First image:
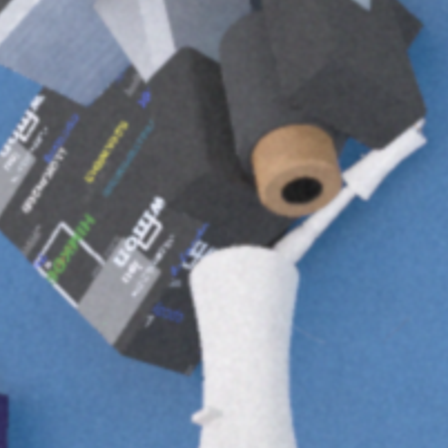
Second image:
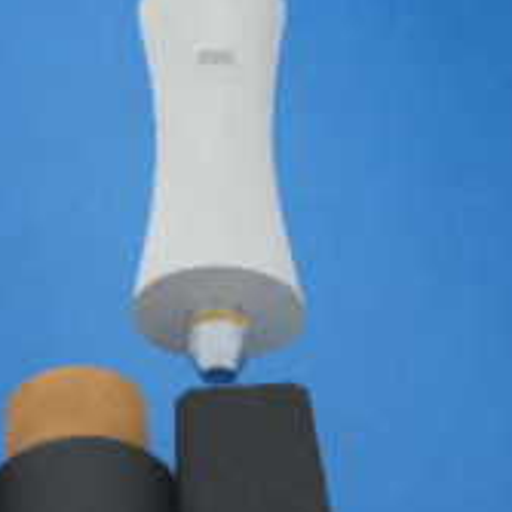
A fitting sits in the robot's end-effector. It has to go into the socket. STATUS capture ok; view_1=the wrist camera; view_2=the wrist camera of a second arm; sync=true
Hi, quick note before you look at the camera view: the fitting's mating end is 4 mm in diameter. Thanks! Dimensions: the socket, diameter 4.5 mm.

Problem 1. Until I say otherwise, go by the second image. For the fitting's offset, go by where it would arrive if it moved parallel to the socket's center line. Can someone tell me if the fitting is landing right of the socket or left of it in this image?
It's landing right of it.
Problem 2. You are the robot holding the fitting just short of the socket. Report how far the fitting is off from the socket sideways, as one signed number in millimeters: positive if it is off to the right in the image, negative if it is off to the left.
+9.5 mm
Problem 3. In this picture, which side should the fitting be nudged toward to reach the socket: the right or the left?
It should be nudged toward the left.
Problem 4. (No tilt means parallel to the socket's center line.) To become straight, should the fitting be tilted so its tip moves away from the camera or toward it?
It should be tilted so its tip moves toward the camera.
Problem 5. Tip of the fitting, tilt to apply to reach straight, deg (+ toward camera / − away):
4°
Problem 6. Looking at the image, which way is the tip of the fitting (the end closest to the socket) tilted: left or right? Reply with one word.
left
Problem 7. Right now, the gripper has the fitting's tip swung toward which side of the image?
Left
